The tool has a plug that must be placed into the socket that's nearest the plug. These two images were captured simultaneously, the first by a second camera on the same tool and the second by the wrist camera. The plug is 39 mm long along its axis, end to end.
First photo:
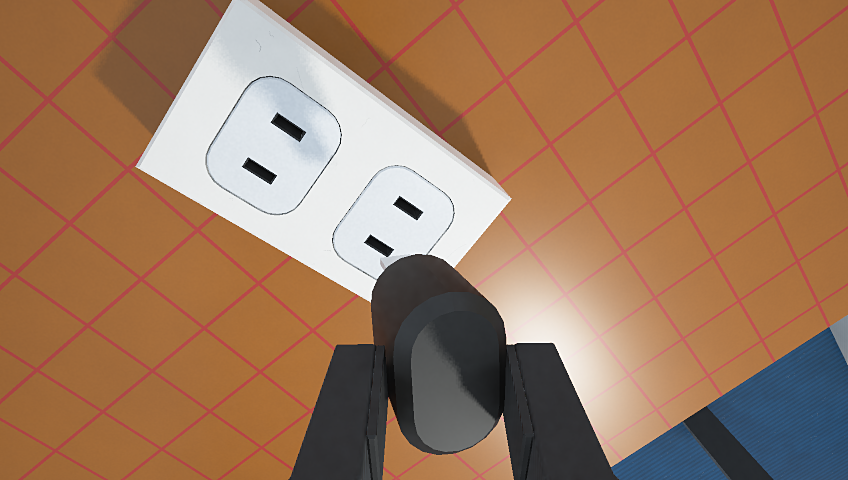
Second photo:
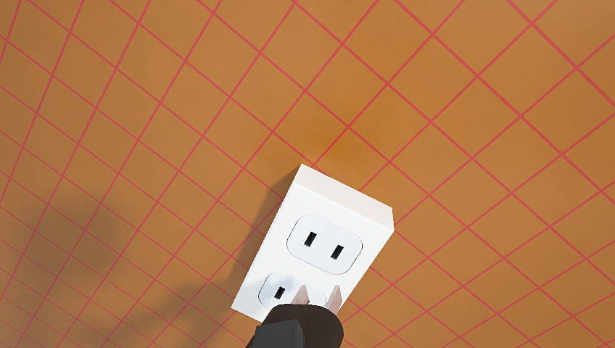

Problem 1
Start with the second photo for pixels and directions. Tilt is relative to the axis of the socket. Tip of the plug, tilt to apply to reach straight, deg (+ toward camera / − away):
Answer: 4°
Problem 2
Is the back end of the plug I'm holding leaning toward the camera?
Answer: Yes.
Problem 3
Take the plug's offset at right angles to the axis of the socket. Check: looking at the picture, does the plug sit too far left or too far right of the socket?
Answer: Too far right
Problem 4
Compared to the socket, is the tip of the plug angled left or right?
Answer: Right.
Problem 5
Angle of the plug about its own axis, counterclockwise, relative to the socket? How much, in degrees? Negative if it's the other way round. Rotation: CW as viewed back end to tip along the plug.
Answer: 39
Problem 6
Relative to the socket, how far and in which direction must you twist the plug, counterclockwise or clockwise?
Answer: Twist it 39° clockwise.
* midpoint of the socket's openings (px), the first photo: [393, 227]
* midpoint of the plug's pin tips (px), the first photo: [396, 287]
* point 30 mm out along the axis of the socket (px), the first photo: [404, 283]
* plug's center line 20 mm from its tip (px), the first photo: [421, 327]
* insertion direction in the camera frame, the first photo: [-0.13, -0.40, 0.91]
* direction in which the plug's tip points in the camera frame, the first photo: [-0.26, -0.25, 0.93]
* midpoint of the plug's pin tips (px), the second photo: [322, 292]
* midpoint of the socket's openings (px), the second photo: [323, 245]
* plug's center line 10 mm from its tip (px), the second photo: [313, 309]
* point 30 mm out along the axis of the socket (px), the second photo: [313, 295]
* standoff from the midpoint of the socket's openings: 27 mm
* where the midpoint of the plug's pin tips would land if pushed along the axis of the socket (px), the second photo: [330, 248]
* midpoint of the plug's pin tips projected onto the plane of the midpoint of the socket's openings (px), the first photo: [388, 236]
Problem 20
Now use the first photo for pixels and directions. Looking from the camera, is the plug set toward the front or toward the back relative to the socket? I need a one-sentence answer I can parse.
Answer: It is set toward the back.
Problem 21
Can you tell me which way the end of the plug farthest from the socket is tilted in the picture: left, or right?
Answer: Right
